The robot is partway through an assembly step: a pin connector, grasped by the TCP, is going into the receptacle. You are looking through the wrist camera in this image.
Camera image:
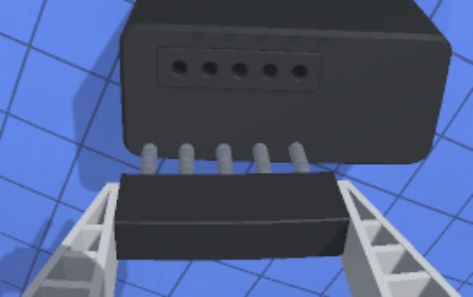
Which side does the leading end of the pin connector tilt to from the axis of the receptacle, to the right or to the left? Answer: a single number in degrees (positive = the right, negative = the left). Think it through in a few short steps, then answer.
Leading end at (223, 149)
30 mm back along its center line: (232, 238)
If it were straight, that would be at (221, 241)
The difference has a component of 11.0 px to the right
At about 5.69 px/mm, that's 11.0 / 5.69 = 1.9 mm
Its rear end leans asin(1.9 / 30) = 4° that way, so its leading end points to the left
Answer: -4
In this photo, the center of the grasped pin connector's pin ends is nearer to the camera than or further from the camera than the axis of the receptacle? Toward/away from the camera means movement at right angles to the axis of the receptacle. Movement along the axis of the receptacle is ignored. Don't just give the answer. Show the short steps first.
Leading end at (223, 149), receptacle at (239, 70)
Gap along the axis ≈ 32.8 mm
Pushed straight in, it lands at (224, 82)
Its miss has a component of 11.4 px further from the camera
Scale that way ≈ 3.39 px/mm
Offset = 11.4 / 3.39 = 3.4 mm
Answer: further
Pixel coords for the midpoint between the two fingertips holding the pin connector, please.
(228, 204)
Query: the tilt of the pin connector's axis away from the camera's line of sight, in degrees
32
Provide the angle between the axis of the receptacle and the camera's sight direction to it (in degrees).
25
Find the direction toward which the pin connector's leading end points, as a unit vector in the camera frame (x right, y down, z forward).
[0.00, -0.36, 0.93]
